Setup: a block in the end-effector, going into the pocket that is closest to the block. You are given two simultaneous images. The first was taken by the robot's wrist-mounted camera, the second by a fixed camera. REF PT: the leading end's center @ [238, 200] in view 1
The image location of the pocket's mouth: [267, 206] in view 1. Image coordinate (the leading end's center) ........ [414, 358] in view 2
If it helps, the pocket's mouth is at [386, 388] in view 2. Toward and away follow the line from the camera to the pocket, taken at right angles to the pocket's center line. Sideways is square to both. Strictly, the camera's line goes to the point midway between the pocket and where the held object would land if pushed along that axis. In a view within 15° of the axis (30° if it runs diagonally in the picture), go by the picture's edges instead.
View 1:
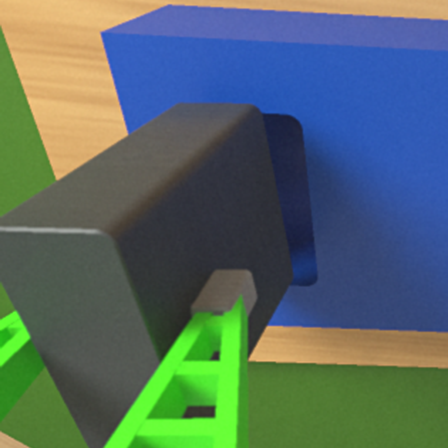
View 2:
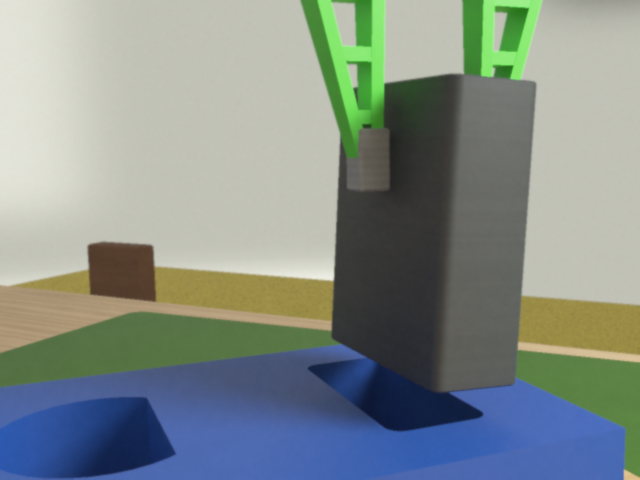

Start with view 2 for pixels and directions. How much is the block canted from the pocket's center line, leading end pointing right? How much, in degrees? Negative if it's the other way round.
-3
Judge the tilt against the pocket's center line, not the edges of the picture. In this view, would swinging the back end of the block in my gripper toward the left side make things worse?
No
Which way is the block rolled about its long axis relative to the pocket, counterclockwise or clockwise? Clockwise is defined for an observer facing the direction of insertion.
Counterclockwise
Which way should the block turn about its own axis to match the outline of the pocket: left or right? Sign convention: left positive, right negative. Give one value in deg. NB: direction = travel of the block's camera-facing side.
3
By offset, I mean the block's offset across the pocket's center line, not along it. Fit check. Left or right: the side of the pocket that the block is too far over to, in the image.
Right
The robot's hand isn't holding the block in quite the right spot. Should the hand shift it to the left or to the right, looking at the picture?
It should shift it to the left.
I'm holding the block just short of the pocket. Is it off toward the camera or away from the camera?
It's off toward the camera.
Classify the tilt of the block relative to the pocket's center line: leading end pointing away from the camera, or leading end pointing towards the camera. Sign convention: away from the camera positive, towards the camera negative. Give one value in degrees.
-2
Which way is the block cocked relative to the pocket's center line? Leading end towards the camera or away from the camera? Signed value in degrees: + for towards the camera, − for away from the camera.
2
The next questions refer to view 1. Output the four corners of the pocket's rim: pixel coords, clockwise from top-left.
[205, 110], [301, 114], [319, 286], [239, 283]
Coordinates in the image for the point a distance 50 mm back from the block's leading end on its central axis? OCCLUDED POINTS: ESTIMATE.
[147, 304]
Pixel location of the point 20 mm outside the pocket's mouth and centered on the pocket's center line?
[247, 240]
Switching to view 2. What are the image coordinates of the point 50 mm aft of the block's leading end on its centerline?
[425, 157]
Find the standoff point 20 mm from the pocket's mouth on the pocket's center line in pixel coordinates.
[386, 312]
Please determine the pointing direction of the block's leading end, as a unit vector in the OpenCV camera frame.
[-0.04, 0.99, 0.11]
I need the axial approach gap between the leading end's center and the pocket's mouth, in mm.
8.9 mm
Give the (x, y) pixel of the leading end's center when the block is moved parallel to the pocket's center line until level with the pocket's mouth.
[414, 393]
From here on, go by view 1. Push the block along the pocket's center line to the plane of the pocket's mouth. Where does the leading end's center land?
[248, 186]
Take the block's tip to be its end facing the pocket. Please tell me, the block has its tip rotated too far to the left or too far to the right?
Too far to the right.
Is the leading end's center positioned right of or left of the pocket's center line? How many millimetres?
Left, 7.4 mm
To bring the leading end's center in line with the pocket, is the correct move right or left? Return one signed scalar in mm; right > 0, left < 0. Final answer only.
7.4
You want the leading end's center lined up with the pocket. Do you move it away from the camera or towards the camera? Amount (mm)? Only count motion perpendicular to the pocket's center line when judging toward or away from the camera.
Away, 2.3 mm
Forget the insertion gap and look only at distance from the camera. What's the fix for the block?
Move it away from the camera.
